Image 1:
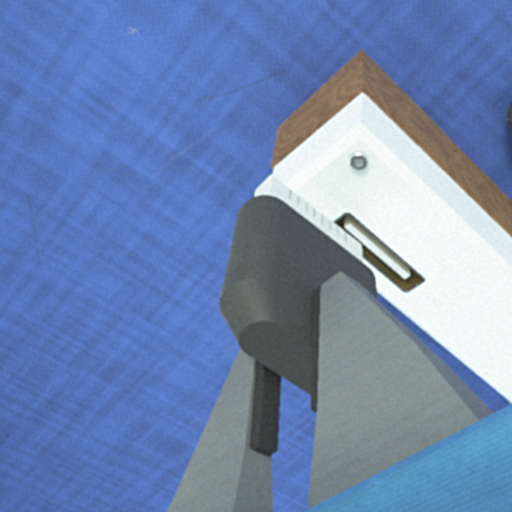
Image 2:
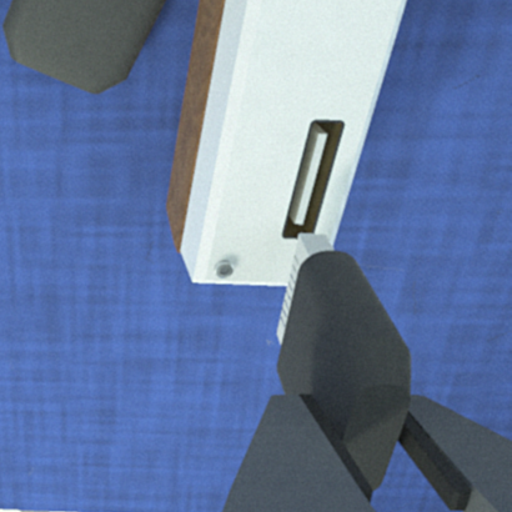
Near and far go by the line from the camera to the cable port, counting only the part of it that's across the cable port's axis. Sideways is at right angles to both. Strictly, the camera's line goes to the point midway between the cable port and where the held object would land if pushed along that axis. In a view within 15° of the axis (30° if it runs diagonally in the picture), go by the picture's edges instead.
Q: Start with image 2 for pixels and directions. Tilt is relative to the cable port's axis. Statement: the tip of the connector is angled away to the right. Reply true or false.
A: true
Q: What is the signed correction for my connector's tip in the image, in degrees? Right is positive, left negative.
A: -4°
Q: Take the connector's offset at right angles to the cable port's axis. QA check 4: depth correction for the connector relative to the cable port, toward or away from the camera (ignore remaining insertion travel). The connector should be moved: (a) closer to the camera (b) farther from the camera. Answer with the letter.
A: a
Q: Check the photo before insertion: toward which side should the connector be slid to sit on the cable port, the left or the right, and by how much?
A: The right, 14.0 mm
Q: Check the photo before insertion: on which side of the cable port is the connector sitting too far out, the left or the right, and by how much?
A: The left, 14.0 mm
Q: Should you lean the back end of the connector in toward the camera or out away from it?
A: away
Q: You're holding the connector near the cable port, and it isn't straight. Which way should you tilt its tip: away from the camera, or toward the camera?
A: toward
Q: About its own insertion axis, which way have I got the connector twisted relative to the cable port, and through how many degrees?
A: Counterclockwise, through 2 degrees.
